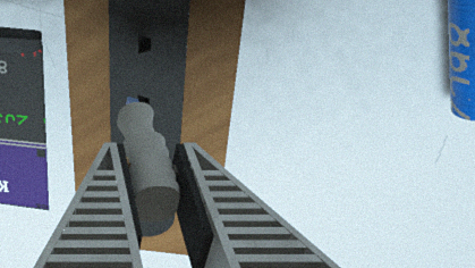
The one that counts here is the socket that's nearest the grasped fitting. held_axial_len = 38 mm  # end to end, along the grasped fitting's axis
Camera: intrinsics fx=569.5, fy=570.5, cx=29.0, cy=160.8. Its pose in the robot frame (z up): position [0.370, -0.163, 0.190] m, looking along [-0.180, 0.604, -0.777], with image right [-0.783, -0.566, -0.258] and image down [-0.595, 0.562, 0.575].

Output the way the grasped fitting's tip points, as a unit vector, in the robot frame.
[0.24, 0.10, -0.96]

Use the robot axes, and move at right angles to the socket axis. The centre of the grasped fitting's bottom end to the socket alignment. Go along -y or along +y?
-y

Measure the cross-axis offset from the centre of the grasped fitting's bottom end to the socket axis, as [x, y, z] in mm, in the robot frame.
[2.1, -3.0, 0.0]

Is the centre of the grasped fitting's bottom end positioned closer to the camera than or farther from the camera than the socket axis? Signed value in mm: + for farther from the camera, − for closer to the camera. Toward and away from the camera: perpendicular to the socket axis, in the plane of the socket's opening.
3.6

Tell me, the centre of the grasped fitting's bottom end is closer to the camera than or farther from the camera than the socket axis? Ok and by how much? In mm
farther, 3.6 mm

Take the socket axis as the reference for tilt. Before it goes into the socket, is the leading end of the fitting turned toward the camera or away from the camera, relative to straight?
toward

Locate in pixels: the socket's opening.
(144,44)

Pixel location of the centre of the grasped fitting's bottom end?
(131,104)

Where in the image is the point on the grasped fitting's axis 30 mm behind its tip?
(150,179)

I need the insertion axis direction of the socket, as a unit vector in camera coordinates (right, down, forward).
[0.26, -0.57, 0.78]

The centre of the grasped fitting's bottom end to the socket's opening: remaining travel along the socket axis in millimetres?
29.5 mm

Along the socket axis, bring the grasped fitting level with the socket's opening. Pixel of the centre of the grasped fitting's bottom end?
(143,55)
